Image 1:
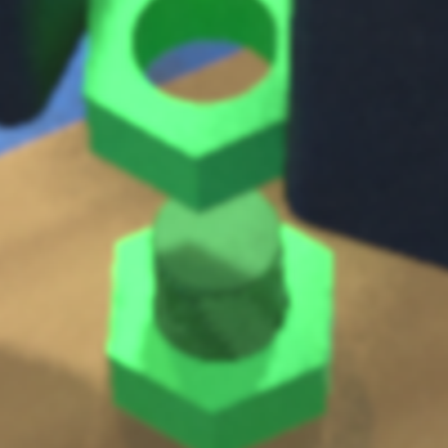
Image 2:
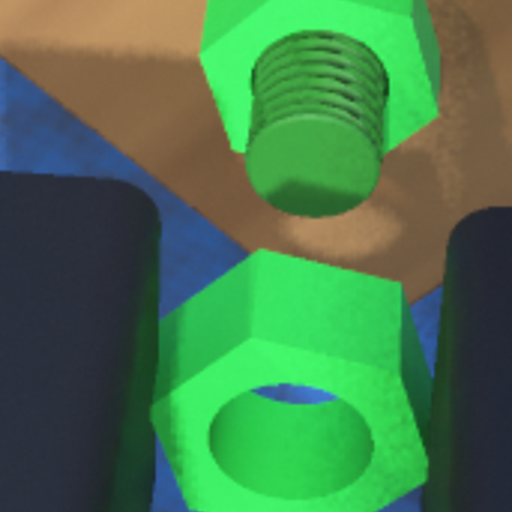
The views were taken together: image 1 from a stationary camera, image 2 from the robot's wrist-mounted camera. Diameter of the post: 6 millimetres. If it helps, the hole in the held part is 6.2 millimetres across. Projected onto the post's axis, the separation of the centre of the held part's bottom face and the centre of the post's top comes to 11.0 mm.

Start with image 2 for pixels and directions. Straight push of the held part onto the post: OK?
Yes. It's lined up and straight, so slide it straight on.
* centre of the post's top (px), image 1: (216, 235)
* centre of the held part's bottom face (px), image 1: (208, 104)
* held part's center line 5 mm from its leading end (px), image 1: (205, 41)
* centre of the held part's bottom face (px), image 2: (298, 348)
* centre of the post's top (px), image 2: (312, 169)
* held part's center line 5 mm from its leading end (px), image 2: (290, 441)
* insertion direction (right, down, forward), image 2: [0.08, -0.62, 0.78]
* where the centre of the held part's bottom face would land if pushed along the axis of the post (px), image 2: (312, 169)
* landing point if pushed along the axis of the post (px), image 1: (216, 235)
